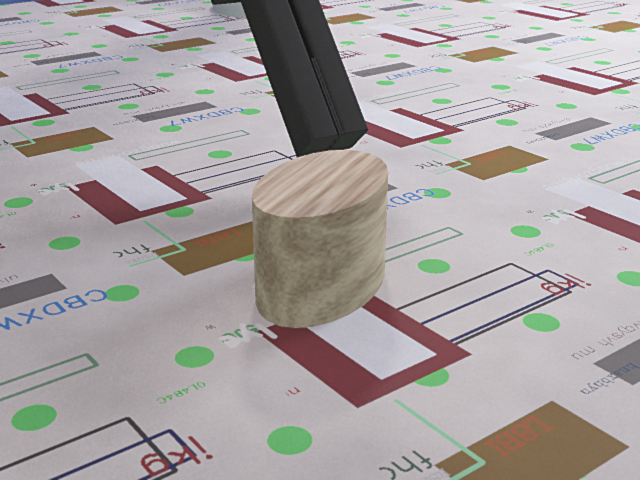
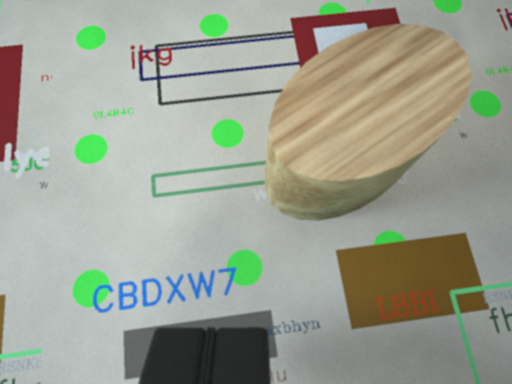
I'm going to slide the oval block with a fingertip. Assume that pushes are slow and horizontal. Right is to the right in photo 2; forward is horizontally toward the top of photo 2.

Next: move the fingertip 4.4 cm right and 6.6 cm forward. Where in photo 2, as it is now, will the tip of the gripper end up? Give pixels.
(355, 136)

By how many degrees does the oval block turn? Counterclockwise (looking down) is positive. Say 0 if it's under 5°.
0

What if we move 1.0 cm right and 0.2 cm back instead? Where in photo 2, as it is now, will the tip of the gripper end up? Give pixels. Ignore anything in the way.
(248, 364)

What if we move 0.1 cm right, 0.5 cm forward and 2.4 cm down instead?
(221, 335)

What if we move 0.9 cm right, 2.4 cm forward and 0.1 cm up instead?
(246, 265)
